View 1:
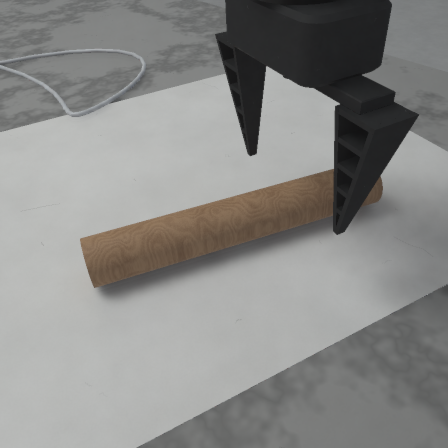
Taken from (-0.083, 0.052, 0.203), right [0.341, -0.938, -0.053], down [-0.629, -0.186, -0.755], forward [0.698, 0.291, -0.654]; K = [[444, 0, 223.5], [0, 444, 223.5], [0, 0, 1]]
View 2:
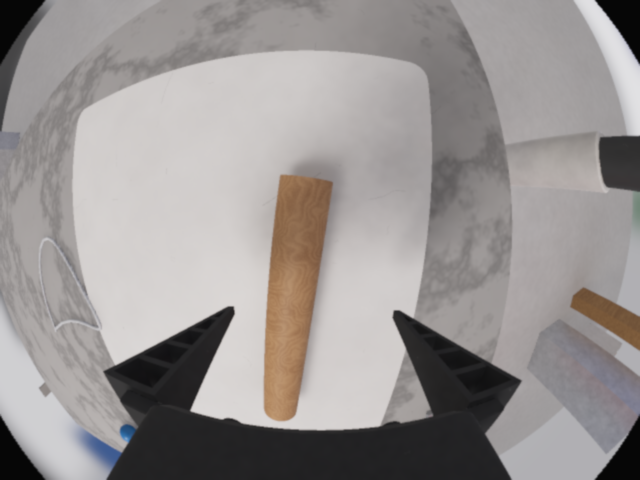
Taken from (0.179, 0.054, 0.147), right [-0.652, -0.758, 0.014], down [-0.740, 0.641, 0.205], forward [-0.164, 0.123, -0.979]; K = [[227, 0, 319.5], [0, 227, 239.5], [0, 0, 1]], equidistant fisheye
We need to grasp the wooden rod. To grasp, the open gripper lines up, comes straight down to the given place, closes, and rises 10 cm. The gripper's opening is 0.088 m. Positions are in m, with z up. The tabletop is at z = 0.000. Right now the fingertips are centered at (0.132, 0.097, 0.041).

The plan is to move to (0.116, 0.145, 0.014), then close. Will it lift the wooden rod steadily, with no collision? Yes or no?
Yes
